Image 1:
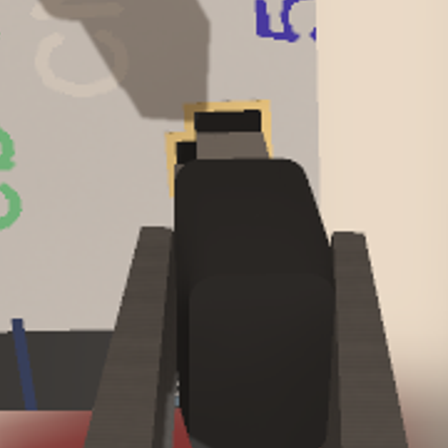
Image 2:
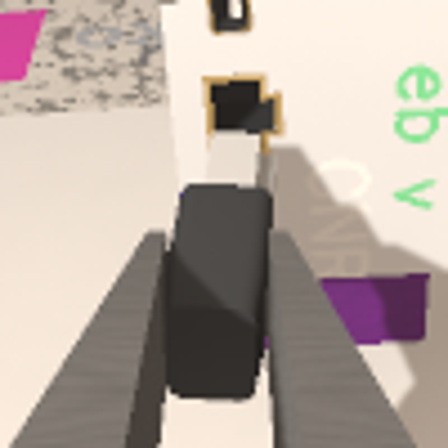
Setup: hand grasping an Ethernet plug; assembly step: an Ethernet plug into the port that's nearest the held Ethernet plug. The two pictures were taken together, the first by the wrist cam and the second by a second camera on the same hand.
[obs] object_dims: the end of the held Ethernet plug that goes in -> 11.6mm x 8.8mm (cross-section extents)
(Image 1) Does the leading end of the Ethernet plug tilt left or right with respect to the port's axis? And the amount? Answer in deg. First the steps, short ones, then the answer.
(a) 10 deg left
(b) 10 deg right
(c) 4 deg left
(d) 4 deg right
Leading end at [228, 186]
30 mm back along its center line: [253, 329]
If it were straight, that would be at [225, 346]
The difference has a component of 27.4 px right
At about 12.83 px/mm, that's 27.4 / 12.83 = 2.1 mm
Its tail end leans asin(2.1 / 30) = 4° that way, so its leading end points left
So: c

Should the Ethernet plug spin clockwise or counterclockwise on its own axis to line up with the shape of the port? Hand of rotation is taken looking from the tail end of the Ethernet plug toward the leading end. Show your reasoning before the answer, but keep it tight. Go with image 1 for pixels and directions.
Across its leading end, its midline runs from [184, 186] to [272, 185]
Matched to the port, that would run from [184, 189] to [272, 183]
So it's rolled about 4° clockwise
So: counterclockwise

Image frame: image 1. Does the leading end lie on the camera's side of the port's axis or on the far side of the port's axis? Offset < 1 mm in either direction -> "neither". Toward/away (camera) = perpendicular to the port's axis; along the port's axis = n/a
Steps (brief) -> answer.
Image 1: leading end at [228, 186], port at [229, 162]
Image 2: leading end at [236, 165], port at [237, 117]
Let g be the gap along the axis, d the offset away from image 1's camera, and s the offset to the right in image 1
s ≈ -0.1 mm
In image 1 it looks 2.4 mm out along the axis: 0.4 g + 0.92 d = 2.4
In image 2 it looks 6.8 mm out along the axis: 0.52 g - 0.85 d + 0.01 s = 6.8
Solving: g = 10.1 mm, d = -1.8 mm
So: camera's side

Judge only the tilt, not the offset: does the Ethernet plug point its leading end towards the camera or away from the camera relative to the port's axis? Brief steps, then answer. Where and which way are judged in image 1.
Leading end at [228, 186]
30 mm back along its center line: [253, 329]
If it were straight, that would be at [225, 346]
The difference has a component of 17.1 px towards the camera
At about 10.82 px/mm, that's 17.1 / 10.82 = 1.6 mm
Its tail end leans asin(1.6 / 30) = 3° that way, so its leading end points away from the camera
So: away
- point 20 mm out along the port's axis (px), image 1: [228, 248]
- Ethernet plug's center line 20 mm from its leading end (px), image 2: [223, 260]
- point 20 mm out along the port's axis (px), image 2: [235, 195]
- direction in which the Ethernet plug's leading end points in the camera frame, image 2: [0.09, -0.54, 0.84]
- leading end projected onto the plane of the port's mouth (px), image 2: [237, 127]
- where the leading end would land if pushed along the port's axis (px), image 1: [229, 147]
